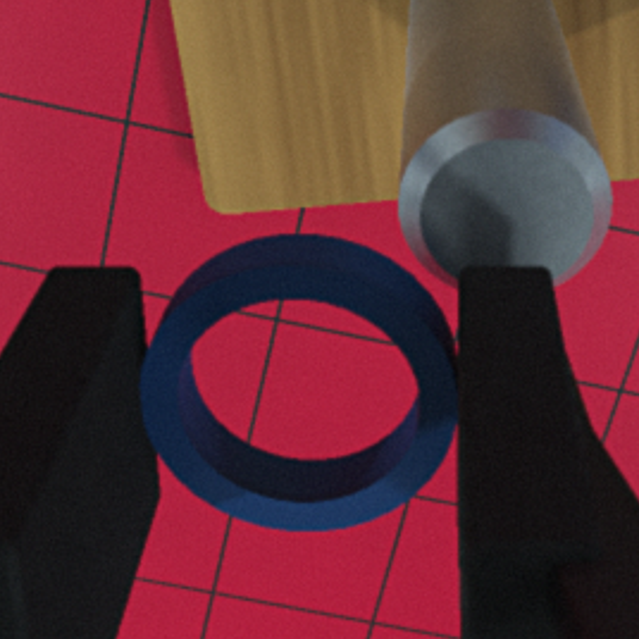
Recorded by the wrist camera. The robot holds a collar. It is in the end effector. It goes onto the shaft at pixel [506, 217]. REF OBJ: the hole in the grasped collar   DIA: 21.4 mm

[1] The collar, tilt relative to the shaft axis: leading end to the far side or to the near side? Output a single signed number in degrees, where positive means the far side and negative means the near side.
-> 0
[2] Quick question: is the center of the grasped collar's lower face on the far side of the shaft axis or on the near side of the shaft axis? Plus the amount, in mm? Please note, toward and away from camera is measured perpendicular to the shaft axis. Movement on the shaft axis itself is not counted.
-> far side, 15.0 mm
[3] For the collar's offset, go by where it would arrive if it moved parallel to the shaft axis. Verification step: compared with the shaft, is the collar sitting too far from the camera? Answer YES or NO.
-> YES
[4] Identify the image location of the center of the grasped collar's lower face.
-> [306, 364]
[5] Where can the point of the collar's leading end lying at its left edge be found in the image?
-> [156, 357]
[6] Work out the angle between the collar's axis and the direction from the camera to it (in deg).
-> 38°
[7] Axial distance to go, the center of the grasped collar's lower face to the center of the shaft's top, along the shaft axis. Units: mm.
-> 2.0 mm
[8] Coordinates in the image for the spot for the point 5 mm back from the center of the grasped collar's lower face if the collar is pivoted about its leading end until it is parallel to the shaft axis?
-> [300, 400]
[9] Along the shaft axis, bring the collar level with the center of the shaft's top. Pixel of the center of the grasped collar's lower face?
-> [308, 351]
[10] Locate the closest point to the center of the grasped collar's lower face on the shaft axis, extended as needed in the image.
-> [508, 229]
